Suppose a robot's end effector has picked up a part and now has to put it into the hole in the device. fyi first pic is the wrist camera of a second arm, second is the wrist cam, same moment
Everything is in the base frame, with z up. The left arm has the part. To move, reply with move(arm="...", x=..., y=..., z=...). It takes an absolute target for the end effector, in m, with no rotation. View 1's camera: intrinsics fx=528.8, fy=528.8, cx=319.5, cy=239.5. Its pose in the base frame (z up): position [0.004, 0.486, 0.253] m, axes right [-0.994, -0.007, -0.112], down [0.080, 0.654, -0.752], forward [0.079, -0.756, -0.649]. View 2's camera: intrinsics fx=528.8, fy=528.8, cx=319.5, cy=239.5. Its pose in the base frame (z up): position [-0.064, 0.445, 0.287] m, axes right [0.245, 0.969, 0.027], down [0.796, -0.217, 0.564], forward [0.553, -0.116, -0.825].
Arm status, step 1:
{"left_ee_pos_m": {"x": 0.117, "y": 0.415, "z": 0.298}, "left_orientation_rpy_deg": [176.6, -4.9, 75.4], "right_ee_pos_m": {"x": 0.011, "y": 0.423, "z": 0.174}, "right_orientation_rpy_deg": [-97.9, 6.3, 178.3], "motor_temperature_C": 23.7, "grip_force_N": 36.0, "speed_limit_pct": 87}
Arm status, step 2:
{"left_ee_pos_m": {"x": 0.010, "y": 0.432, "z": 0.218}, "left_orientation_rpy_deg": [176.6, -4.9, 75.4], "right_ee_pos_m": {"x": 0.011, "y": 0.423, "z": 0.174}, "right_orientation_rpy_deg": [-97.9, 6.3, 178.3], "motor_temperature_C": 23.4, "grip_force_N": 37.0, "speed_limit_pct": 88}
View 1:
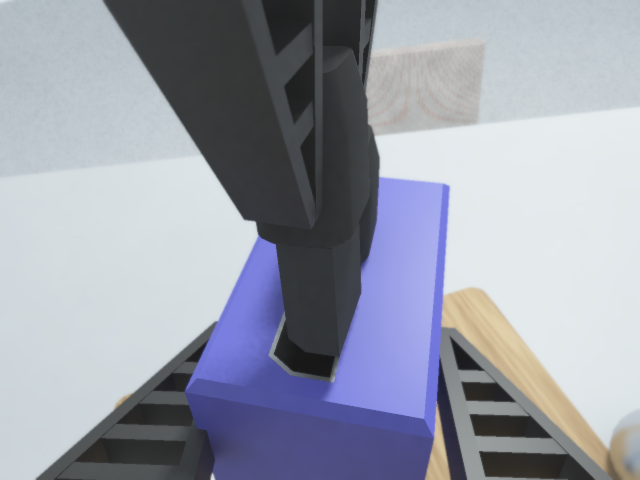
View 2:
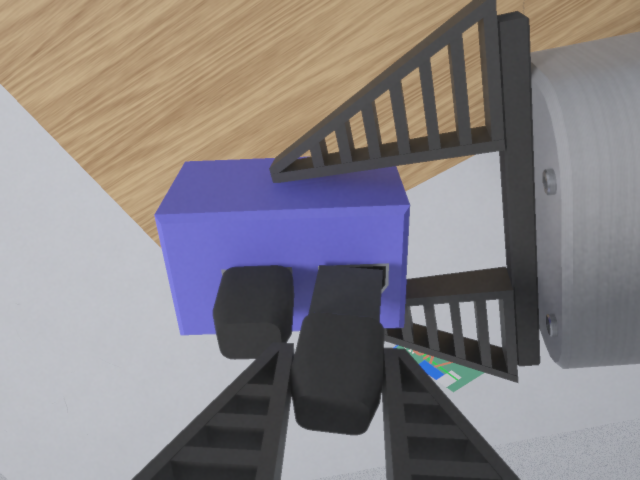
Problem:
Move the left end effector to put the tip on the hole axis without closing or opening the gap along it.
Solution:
move(arm="left", x=0.012, y=0.432, z=0.218)
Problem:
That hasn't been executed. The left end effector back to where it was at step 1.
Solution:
move(arm="left", x=0.117, y=0.415, z=0.298)
